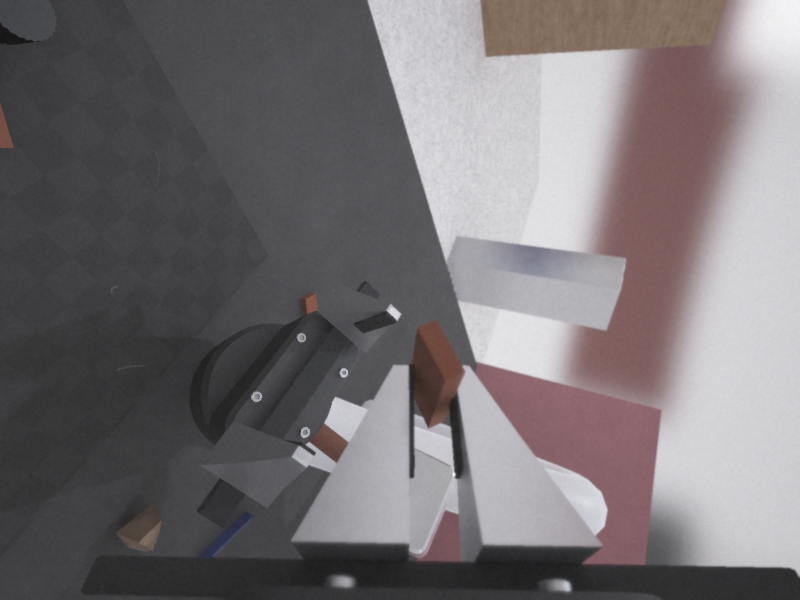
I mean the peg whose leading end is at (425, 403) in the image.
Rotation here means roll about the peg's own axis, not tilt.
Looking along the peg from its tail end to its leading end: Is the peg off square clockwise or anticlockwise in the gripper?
anticlockwise
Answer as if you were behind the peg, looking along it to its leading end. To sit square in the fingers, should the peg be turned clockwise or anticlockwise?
clockwise
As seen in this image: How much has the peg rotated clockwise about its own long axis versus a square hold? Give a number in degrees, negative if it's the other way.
-25
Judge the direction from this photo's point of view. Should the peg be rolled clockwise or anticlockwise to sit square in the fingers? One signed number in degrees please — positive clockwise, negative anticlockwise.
+25
